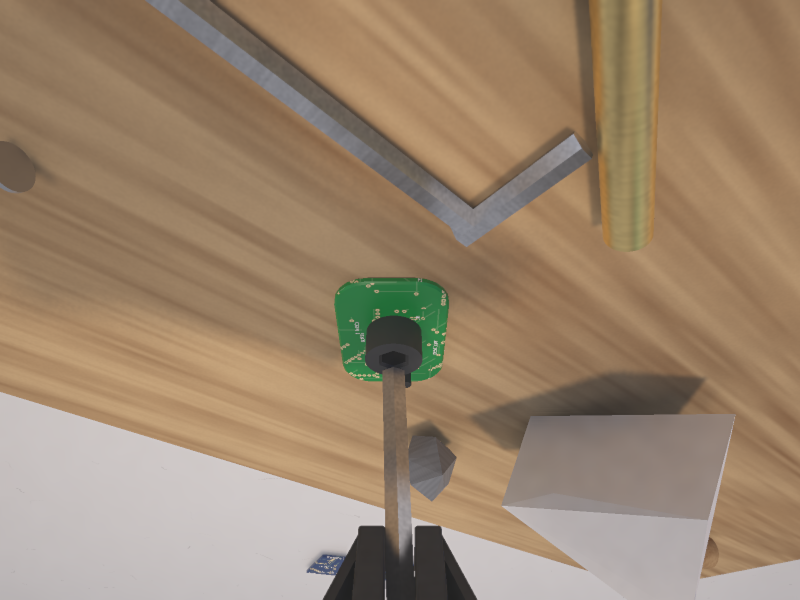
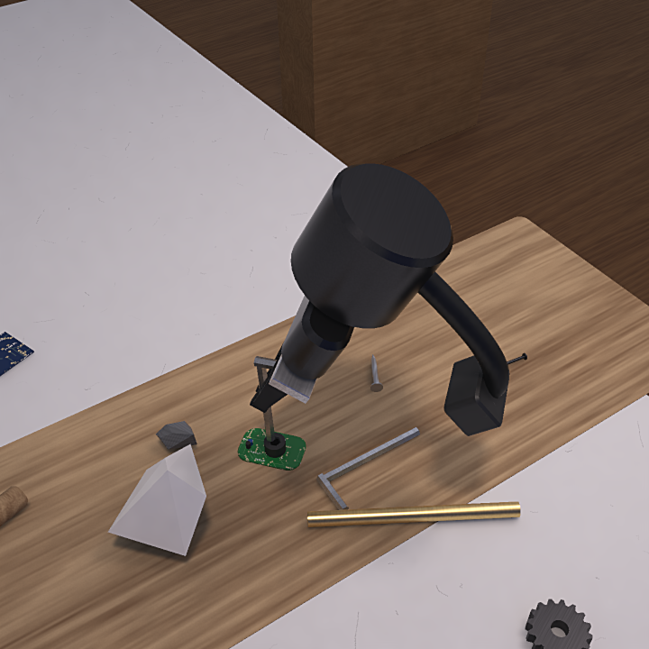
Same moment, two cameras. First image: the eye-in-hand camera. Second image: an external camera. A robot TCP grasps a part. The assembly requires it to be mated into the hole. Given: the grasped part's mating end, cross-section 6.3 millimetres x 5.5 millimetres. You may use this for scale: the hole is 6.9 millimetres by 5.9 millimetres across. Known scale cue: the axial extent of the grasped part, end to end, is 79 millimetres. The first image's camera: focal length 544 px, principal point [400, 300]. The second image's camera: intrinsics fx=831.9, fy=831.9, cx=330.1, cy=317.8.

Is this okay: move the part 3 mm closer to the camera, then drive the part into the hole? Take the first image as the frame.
No. Tilt the part's tail end 2 deg left, pivoting on its tip. Then make that move, and slide it straight in.
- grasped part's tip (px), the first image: [393, 372]
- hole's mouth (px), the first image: [393, 360]
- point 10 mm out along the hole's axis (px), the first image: [393, 395]
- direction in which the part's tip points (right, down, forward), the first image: [-0.04, -0.77, 0.63]
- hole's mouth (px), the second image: [274, 441]
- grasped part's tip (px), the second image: [270, 438]
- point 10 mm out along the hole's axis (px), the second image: [273, 431]
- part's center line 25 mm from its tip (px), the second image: [267, 414]
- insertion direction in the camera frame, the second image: [0.01, 0.73, 0.69]
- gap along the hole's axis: 2 mm
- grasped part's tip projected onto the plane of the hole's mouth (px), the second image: [270, 440]
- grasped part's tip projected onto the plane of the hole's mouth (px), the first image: [393, 366]

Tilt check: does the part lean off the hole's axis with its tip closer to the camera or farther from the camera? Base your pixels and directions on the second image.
farther
